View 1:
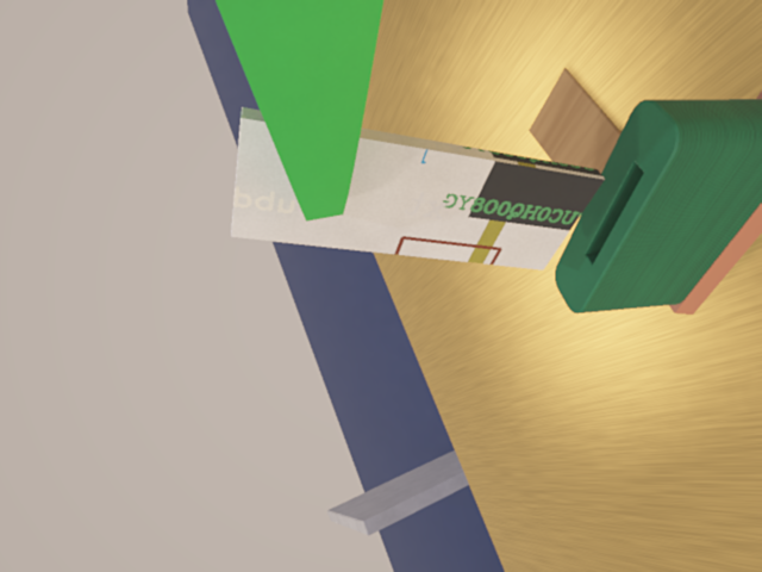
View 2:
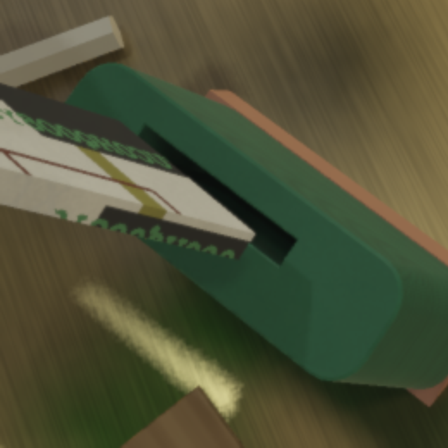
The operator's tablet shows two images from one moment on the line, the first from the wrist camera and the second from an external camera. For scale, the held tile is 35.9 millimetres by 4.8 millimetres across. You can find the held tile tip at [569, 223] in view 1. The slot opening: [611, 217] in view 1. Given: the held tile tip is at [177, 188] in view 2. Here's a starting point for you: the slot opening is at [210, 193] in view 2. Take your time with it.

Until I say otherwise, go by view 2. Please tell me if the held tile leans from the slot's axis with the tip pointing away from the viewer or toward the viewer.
toward
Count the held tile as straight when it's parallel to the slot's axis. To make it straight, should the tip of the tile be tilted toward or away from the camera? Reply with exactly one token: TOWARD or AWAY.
AWAY
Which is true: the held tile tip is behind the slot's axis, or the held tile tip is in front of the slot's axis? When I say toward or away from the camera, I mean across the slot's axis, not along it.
in front
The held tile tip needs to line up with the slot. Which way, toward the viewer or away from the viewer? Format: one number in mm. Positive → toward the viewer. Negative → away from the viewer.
-1.5
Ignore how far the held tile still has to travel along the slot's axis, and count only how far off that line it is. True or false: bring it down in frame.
False
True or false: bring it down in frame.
False
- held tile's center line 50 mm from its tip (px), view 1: [414, 201]
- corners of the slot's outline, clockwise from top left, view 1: [633, 161], [643, 172], [591, 265], [584, 254]
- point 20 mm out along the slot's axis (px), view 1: [551, 220]
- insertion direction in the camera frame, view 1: [0.98, -0.07, 0.20]
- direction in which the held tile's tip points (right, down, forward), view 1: [0.96, 0.08, 0.28]
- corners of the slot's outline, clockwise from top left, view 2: [144, 124], [296, 239], [278, 266], [127, 149]
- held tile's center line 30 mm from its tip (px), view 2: [48, 152]
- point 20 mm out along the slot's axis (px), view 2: [150, 176]
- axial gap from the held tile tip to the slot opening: 13.5 mm
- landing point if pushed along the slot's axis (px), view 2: [217, 199]
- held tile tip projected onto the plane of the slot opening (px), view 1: [608, 221]
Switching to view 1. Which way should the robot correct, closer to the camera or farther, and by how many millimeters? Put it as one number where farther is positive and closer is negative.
-1.2 mm
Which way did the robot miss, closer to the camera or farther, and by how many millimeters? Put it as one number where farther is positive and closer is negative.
+1.2 mm
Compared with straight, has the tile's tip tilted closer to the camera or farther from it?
Farther from the camera.
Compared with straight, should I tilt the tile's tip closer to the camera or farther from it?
Closer to the camera.
